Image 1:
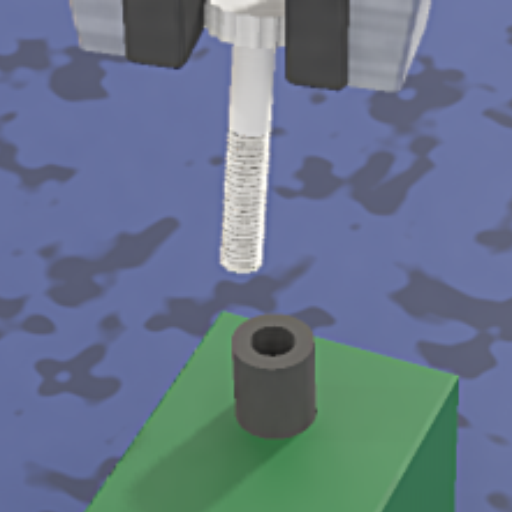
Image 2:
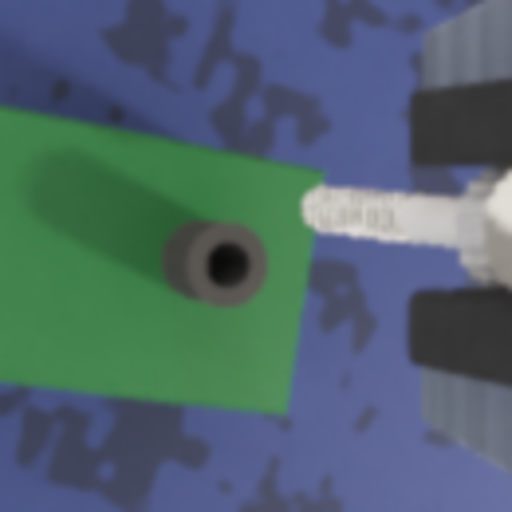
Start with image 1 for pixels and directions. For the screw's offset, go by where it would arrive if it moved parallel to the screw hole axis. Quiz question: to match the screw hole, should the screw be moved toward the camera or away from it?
Toward it
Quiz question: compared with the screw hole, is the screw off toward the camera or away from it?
Away from it
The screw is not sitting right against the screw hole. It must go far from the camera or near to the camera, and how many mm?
Near to the camera, by 9.6 mm.
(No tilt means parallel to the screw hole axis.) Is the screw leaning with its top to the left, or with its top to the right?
Top to the right
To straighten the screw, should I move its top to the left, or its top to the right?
Top to the left
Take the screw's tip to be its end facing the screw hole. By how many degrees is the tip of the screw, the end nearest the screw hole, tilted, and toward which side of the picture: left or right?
6° to the left
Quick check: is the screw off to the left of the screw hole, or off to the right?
It's off to the left.
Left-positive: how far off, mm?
2.7 mm
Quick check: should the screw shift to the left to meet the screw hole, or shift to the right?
It should shift to the right.
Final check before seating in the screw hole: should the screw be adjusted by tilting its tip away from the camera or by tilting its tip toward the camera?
It should be adjusted by tilting its tip 11° away from the camera.
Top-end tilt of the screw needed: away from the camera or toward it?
The top end needs tilting 11° toward the camera.
